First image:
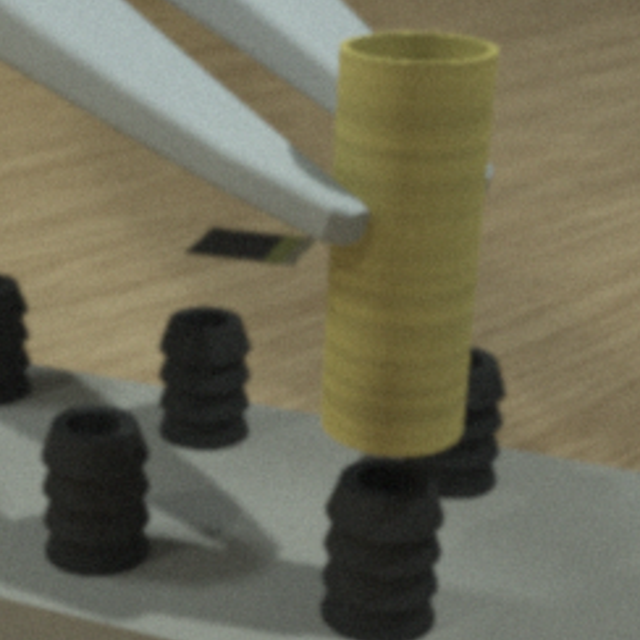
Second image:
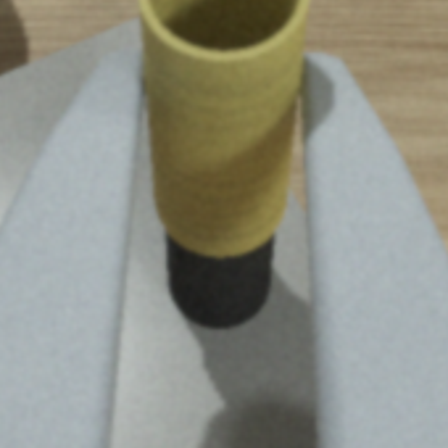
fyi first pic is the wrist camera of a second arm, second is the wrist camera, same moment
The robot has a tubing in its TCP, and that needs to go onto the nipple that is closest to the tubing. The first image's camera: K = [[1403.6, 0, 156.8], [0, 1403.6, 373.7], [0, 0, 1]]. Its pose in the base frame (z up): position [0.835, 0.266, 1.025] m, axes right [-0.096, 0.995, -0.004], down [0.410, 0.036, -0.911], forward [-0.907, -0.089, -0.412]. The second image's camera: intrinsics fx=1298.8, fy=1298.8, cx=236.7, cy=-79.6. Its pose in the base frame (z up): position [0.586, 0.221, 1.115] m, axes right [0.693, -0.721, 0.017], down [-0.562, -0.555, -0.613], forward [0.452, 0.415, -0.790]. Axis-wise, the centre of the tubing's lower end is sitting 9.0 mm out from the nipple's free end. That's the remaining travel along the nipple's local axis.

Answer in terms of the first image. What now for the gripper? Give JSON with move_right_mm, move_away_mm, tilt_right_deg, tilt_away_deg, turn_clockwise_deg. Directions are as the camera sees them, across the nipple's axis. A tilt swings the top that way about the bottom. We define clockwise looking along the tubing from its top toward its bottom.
{"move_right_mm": 0.0, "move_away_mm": 0.0, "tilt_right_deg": 0, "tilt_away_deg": 0, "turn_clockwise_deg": 0}
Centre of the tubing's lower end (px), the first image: (390, 425)
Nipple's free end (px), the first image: (386, 479)
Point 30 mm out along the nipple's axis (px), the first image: (400, 290)
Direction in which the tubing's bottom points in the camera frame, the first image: [0.00, 0.91, 0.41]
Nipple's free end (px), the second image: (220, 219)
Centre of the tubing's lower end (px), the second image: (220, 193)
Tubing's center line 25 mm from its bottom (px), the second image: (222, 111)
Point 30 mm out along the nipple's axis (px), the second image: (221, 126)
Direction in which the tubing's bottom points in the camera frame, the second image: [-0.02, 0.61, 0.79]
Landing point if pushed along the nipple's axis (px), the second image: (220, 219)
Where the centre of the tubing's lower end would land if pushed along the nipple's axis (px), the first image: (386, 479)
